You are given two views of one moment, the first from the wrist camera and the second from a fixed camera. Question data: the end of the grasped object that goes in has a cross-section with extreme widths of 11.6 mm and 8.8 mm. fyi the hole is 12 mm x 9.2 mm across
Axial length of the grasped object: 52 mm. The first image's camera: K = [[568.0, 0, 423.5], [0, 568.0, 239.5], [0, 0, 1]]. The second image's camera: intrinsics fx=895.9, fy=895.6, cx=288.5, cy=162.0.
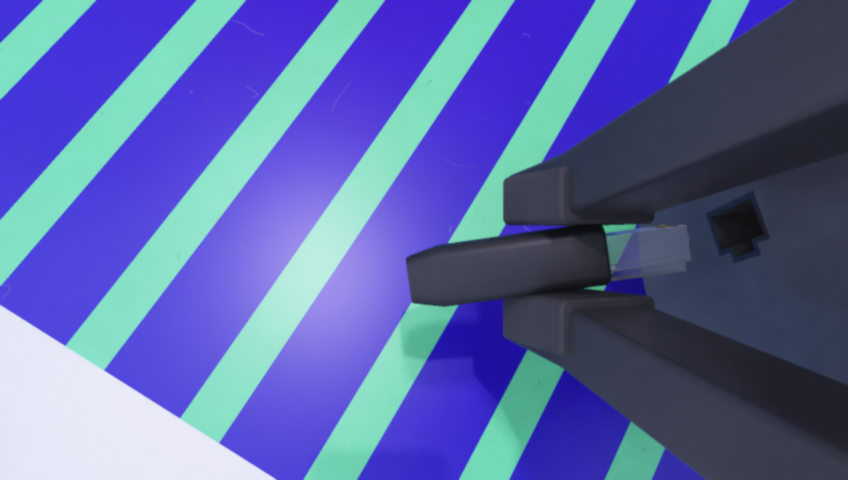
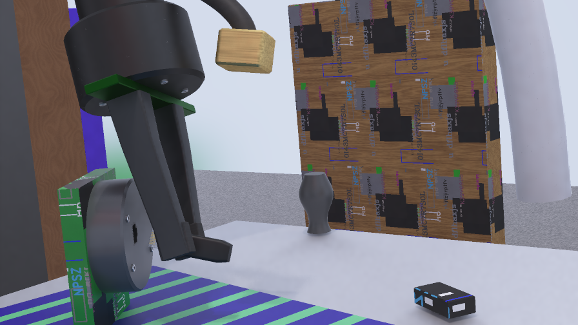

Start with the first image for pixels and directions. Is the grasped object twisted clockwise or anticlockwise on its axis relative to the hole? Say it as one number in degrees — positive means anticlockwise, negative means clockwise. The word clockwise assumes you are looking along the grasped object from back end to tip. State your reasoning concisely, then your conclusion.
Across its tip, its midline runs from [675, 219] to [681, 264]
Matched to the hole, that would run from [673, 219] to [683, 263]
So it's rolled about 14° clockwise
So: -14
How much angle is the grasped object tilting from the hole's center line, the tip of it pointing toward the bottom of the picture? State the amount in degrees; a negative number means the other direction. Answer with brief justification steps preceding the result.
Tip at [678, 241]
50 mm back along its center line: [422, 277]
If it were straight, that would be at [427, 287]
The difference has a component of 11.8 px toward the top of the picture
At about 5.31 px/mm, that's 11.8 / 5.31 = 2.2 mm
Its back end leans asin(2.2 / 50) = 3° that way, so its tip points toward the bottom of the picture
So: 3
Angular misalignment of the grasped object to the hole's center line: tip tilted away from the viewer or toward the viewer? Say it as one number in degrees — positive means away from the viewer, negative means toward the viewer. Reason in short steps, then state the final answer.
If it were straight, the grasped object would be seen about 56° from end-on
It's seen about 70° from end-on
Its back end leans 70 - 56 = 14° away from the viewer, so its tip points toward the viewer
So: -14
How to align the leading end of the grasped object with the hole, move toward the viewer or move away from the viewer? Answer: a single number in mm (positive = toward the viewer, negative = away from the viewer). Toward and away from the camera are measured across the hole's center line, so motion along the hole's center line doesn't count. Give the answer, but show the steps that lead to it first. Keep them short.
The first image: tip at [678, 241], hole at [735, 225]
The second image: tip at [151, 237], hole at [134, 233]
Let g be the gap along the axis, d the offset away from the first image's camera, and s the offset downward in the first image
s ≈ 1.2 mm
In the first image it looks 10.1 mm out along the axis: 0.78 g + 0.62 d = 10.1
In the second image it looks 3.2 mm across the axis (down is positive): 1.0 d - 0.07 s = 3.2
Solving: g = 10.3 mm, d = 3.3 mm
So: 3.3
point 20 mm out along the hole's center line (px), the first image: [640, 242]
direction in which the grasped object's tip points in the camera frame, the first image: [0.99, -0.14, -0.08]
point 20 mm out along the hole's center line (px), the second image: [165, 231]
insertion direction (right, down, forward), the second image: [-0.99, 0.07, 0.10]
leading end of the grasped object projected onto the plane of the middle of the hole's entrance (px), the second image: [135, 238]
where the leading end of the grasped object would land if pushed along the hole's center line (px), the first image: [725, 233]
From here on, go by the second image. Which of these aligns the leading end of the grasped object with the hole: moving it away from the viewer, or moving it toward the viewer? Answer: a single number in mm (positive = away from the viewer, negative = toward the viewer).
-1.4
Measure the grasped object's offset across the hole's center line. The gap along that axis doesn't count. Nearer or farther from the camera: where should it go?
nearer
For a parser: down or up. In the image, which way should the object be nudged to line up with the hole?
up
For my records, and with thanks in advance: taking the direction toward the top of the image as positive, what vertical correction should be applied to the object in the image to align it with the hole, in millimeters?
+3.2 mm
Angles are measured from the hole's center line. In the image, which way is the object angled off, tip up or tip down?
Tip up
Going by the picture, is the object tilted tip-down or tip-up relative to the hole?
tip-up
